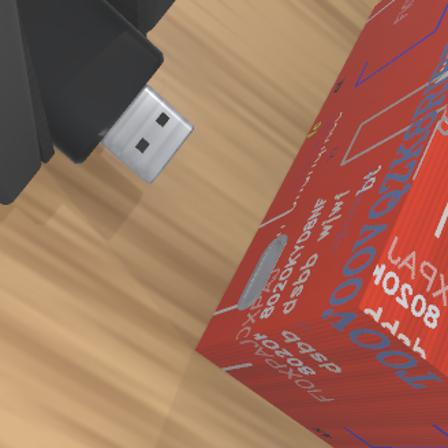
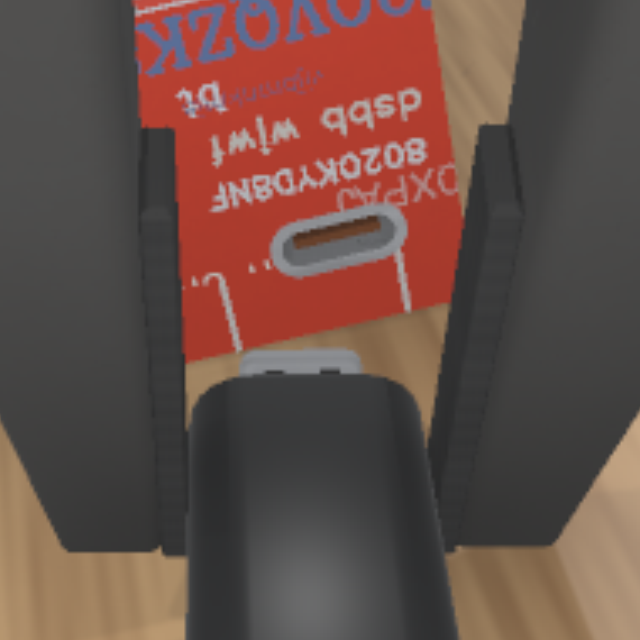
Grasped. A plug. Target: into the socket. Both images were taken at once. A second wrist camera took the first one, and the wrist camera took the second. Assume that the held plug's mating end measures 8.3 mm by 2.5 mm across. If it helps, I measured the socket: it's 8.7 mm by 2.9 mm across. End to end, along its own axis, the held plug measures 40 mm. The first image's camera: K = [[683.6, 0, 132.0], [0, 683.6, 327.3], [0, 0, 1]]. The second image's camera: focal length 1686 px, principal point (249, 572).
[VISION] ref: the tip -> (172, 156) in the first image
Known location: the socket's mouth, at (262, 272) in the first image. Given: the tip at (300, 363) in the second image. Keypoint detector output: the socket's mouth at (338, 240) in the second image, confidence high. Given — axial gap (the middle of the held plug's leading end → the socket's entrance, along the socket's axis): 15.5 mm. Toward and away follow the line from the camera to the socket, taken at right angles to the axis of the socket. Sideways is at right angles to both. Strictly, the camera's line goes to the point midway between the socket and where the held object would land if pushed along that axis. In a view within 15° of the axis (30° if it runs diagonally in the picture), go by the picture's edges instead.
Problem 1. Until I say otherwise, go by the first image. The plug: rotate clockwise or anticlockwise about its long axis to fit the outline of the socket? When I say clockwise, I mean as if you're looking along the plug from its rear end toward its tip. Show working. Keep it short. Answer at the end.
Across its tip, its midline runs from (150, 184) to (194, 127)
Matched to the socket, that would run from (153, 182) to (190, 130)
So it's rolled about 12° clockwise
So: Anticlockwise
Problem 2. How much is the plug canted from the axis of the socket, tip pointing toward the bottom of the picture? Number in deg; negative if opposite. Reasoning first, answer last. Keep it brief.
Tip at (172, 156)
10 mm back along its center line: (101, 93)
If it were straight, that would be at (97, 97)
The difference has a component of 5.7 px toward the top of the picture
At about 9.78 px/mm, that's 5.7 / 9.78 = 0.6 mm
Its rear end leans asin(0.6 / 10) = 3° that way, so its tip points toward the bottom of the picture
So: 3
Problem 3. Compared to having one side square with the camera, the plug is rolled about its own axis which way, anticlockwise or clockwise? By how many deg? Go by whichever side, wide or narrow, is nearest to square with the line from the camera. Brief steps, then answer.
Across its tip, its midline runs from (150, 184) to (194, 127)
Square to the camera, that would run from (147, 185) to (197, 126)
So it's rolled about 22° anticlockwise
So: 22° anticlockwise
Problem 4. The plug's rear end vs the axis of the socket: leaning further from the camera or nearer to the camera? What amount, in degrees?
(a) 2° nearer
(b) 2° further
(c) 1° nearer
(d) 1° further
b
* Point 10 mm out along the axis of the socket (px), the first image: (193, 219)
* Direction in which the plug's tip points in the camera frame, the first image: [0.76, 0.61, 0.22]
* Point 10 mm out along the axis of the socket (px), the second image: (356, 306)
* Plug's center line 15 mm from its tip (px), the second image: (310, 494)
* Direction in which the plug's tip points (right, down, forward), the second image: [-0.02, -0.63, 0.77]
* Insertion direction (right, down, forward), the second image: [-0.09, -0.62, 0.78]
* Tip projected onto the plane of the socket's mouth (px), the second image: (277, 256)
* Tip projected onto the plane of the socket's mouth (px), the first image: (278, 239)
